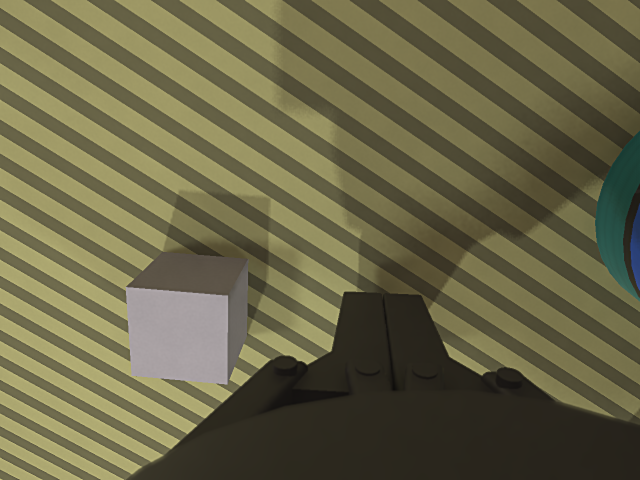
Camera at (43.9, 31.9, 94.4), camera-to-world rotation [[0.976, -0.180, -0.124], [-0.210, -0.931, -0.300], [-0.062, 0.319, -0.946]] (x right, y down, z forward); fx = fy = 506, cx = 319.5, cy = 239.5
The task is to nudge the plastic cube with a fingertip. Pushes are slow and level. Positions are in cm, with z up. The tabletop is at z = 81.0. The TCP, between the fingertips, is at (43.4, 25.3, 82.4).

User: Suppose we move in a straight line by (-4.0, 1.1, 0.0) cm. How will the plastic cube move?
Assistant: It slides along with almost no turn.

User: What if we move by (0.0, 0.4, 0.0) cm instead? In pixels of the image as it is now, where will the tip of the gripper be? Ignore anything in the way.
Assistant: (377, 319)

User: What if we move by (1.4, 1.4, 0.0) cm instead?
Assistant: (423, 274)

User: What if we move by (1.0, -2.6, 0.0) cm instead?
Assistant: (430, 409)

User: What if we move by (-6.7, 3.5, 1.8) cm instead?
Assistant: (63, 284)
